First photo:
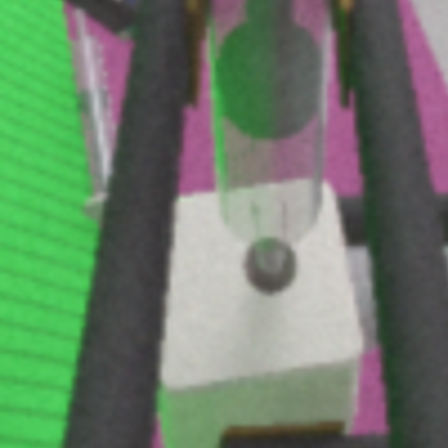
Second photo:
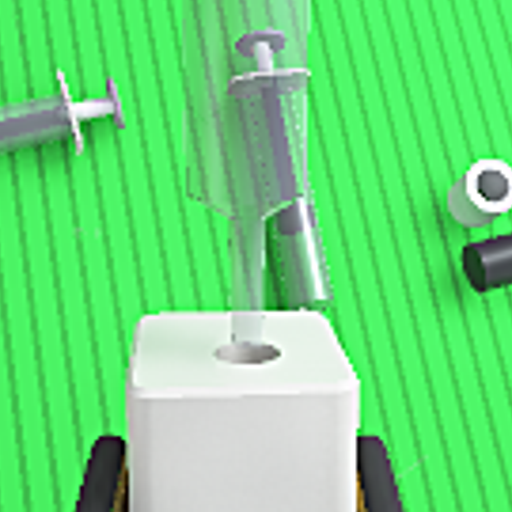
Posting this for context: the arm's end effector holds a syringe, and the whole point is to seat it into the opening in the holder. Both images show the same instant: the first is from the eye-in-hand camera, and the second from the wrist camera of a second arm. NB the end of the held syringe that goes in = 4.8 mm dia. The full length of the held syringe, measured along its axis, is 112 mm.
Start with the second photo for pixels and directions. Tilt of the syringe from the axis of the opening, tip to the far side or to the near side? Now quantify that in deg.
0°
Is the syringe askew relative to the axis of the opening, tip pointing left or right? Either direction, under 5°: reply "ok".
ok
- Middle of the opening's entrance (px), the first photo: (270, 264)
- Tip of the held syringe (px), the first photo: (270, 260)
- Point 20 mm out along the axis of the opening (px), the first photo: (270, 197)
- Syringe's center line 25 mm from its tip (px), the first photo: (269, 173)
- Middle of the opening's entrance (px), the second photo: (247, 353)
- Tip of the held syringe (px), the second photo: (247, 342)
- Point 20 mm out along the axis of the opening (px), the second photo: (246, 196)
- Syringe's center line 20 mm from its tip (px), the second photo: (246, 185)
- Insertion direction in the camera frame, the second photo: [0.01, 0.97, 0.22]
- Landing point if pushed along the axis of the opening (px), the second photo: (247, 353)
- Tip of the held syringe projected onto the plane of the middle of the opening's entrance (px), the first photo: (270, 264)
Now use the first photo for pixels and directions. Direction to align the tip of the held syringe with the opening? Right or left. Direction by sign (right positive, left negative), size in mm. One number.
0.0
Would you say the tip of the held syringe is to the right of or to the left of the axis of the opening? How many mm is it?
0.0 mm
